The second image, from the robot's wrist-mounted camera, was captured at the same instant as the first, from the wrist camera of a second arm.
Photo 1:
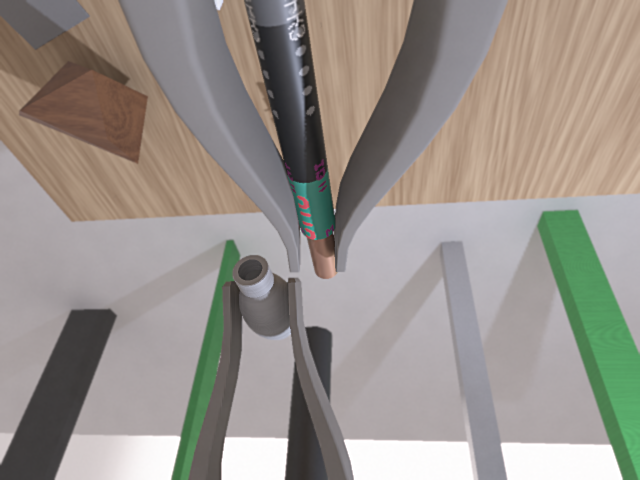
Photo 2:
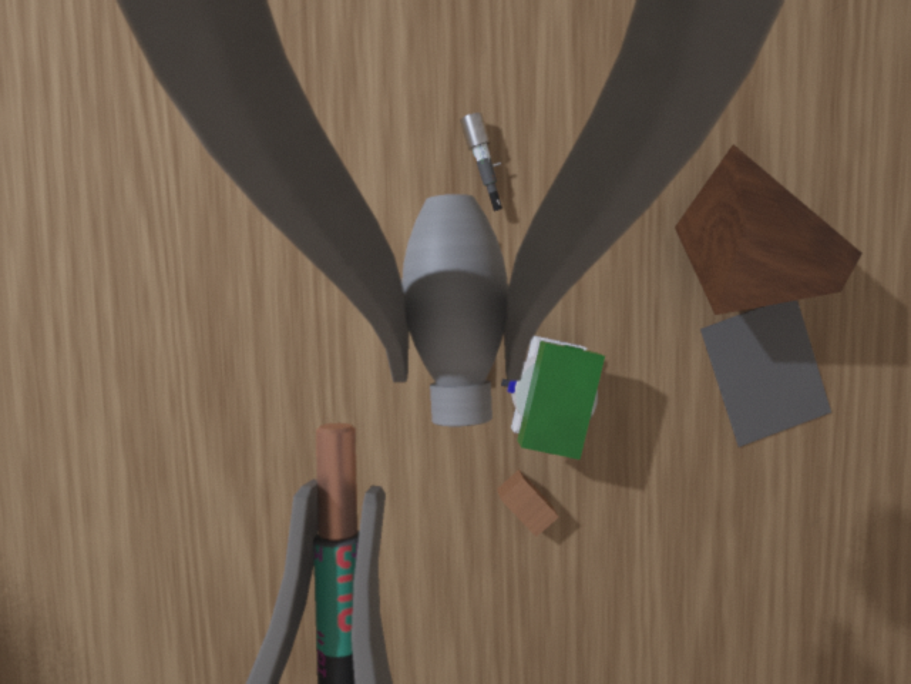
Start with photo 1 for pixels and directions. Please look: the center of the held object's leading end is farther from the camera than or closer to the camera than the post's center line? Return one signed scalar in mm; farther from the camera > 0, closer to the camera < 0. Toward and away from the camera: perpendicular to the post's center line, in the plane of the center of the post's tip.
11.0
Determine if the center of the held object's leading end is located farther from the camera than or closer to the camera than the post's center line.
Farther
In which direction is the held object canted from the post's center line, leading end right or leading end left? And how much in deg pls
2 deg left
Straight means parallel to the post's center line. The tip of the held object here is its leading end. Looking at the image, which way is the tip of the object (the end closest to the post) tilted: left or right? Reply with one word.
left
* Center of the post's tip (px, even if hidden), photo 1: (326, 269)
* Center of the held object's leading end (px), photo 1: (250, 269)
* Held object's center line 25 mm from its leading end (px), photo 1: (267, 301)
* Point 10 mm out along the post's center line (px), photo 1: (329, 283)
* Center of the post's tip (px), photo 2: (335, 426)
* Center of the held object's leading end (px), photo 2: (462, 420)
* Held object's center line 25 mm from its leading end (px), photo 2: (456, 312)
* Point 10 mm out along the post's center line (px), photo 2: (334, 382)
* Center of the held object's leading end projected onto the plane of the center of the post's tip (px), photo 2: (462, 422)
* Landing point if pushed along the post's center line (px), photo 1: (249, 269)
